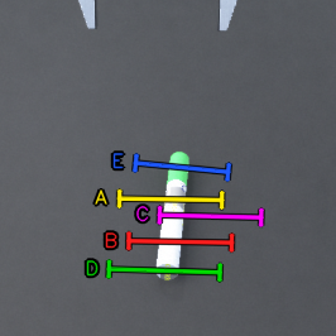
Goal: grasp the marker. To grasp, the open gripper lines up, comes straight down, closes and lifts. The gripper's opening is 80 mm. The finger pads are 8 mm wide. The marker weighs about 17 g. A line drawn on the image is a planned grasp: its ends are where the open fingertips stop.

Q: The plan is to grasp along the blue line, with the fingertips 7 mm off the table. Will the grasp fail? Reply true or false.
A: false
